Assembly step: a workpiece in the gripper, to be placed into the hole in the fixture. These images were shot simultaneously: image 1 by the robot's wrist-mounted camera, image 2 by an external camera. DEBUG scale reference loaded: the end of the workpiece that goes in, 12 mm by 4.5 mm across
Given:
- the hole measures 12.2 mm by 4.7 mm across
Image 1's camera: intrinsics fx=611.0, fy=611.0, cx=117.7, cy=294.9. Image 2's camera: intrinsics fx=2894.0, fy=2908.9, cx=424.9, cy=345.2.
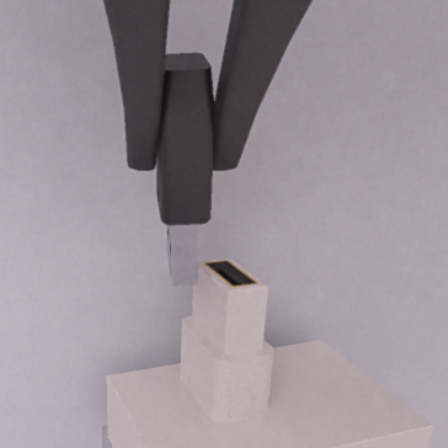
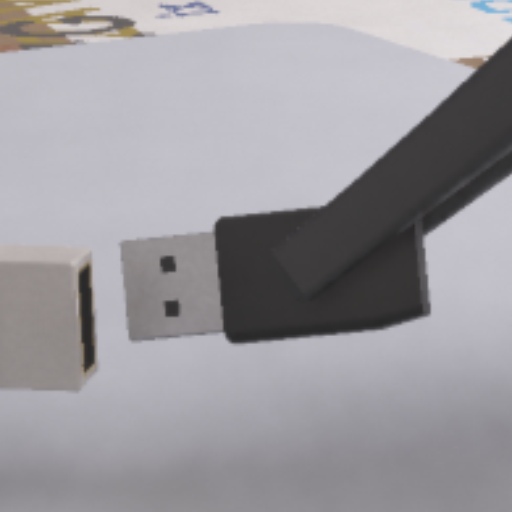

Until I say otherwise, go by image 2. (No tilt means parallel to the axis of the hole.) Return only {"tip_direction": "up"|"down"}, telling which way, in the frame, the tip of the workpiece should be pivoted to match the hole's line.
{"tip_direction": "up"}
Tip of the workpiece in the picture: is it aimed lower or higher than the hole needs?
lower
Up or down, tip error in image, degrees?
Down 7.5°
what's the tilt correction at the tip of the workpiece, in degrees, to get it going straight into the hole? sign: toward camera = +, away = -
-2.1°
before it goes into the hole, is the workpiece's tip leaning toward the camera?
yes
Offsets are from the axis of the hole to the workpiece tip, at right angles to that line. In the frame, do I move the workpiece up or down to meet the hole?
down
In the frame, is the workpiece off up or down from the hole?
up
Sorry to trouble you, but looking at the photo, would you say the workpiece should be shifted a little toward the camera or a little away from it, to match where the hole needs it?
toward
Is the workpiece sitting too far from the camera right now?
Yes
